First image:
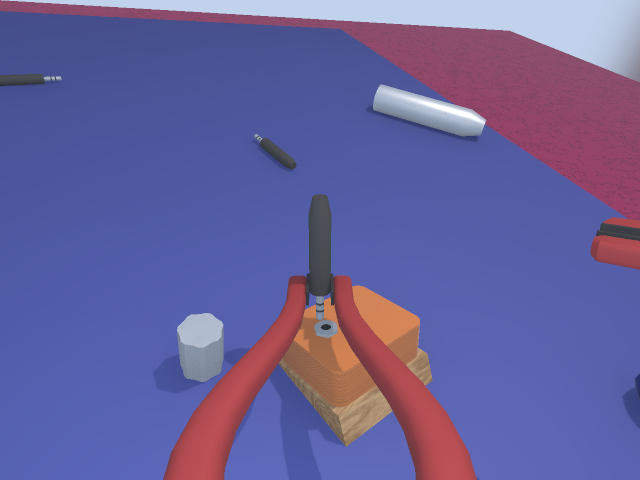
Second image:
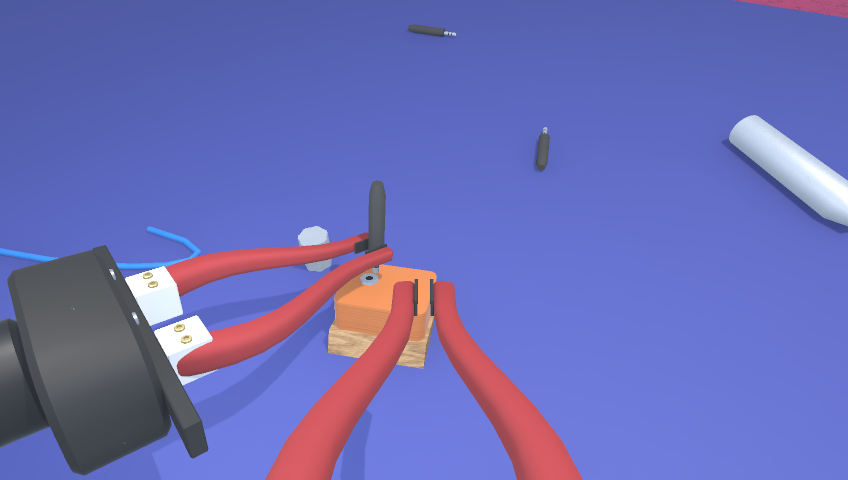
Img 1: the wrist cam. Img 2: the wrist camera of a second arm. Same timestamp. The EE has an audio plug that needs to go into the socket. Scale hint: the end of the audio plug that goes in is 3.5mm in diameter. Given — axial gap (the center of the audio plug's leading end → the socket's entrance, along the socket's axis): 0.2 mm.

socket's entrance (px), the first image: (326, 327)
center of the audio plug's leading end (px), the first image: (320, 318)
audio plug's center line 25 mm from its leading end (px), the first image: (320, 267)
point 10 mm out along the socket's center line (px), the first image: (325, 307)
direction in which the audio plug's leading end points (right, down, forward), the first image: [0.00, 0.90, 0.44]
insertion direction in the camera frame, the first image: [0.04, 0.90, 0.44]
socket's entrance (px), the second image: (369, 278)
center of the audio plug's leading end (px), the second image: (375, 272)
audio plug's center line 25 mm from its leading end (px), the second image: (376, 234)
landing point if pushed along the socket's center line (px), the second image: (375, 272)
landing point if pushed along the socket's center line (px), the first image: (320, 318)

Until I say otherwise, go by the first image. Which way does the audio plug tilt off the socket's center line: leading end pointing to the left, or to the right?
left

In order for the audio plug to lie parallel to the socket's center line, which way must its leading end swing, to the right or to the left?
right

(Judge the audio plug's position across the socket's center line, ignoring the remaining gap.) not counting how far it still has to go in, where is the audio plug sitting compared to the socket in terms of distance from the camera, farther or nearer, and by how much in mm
farther, 6.1 mm

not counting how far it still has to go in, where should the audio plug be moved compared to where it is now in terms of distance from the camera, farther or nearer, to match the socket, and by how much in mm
nearer, 6.1 mm

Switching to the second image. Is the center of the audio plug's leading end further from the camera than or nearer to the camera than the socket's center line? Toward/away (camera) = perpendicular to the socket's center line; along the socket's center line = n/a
further
